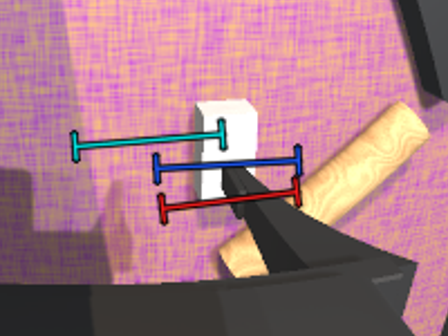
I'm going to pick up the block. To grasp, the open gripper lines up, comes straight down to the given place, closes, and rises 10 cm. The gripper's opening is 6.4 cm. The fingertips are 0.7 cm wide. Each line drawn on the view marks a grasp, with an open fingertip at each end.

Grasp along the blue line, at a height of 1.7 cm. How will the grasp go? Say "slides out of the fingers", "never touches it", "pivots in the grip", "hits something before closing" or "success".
success
